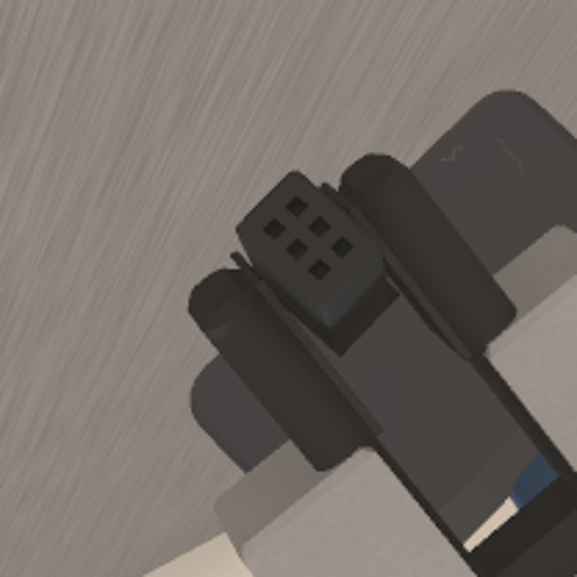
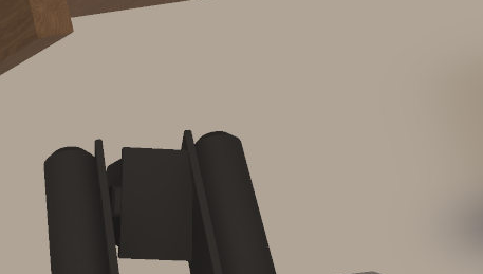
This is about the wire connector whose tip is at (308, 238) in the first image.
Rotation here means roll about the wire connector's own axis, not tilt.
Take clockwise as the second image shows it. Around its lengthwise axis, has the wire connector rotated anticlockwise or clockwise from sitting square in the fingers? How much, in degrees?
Clockwise, 8°

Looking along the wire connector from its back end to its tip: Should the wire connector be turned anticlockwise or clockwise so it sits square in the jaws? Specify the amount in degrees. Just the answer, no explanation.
Anticlockwise, 8°

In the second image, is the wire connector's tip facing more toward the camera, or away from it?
Away

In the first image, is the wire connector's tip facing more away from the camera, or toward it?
Toward

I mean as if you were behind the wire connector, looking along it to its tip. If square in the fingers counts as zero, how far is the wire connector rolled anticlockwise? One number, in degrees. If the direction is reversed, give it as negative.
-8
